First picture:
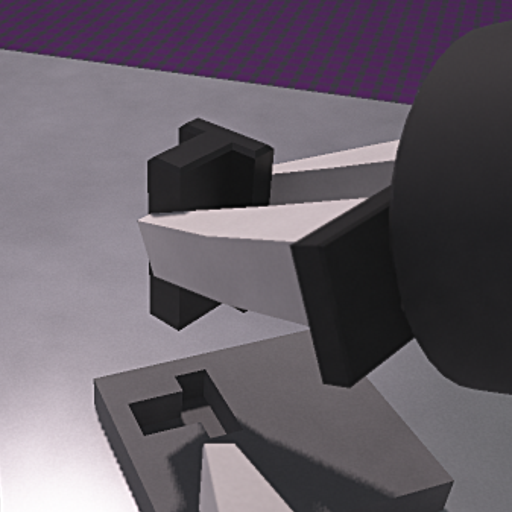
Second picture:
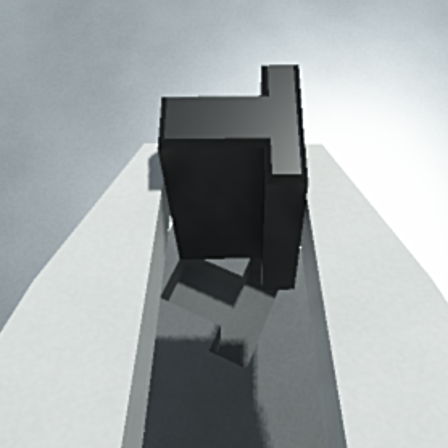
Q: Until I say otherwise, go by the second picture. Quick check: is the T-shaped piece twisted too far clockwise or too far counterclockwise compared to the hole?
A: counterclockwise
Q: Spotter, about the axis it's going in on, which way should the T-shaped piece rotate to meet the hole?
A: Clockwise
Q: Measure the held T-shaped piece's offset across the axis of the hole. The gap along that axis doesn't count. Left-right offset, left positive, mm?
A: -4.2 mm
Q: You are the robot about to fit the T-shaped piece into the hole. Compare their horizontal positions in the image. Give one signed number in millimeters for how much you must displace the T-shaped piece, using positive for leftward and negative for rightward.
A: +4.2 mm
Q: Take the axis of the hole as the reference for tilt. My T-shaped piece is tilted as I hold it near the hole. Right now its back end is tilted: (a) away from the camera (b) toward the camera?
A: a
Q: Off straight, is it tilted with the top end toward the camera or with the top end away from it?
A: Top away
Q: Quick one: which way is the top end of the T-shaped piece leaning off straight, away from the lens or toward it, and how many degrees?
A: Away from the lens, 2°
